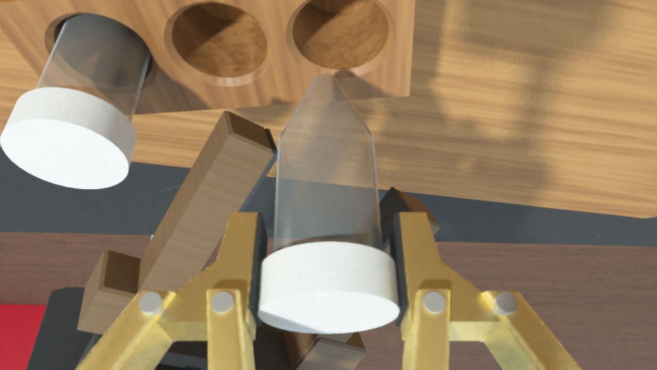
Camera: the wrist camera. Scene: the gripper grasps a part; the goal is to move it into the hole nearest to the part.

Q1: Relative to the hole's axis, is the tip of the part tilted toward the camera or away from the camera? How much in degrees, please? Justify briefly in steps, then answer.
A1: If it were straight, the part would be seen about 45° from end-on
It's seen about 47° from end-on
Its tail end leans 47 - 45 = 2° away from the camera, so its tip points toward the camera
So: 2° toward

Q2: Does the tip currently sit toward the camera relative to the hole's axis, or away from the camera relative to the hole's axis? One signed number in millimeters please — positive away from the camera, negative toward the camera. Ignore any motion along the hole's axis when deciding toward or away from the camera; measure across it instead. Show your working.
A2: Tip at [325, 80], hole at [340, 38]
Gap along the axis ≈ 12.3 mm
Pushed straight in, it lands at [325, 52]
Its miss has a component of 14.3 px away from the camera
Scale that way ≈ 2.53 px/mm
Offset = 14.3 / 2.53 = 5.7 mm
So: 5.7

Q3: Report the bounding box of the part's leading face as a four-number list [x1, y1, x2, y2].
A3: [314, 73, 336, 88]

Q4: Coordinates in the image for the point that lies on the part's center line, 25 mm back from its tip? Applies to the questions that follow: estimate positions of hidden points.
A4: [326, 148]

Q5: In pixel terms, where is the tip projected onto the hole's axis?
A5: [341, 66]

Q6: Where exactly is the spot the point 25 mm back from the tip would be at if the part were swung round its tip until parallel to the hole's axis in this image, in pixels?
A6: [325, 146]
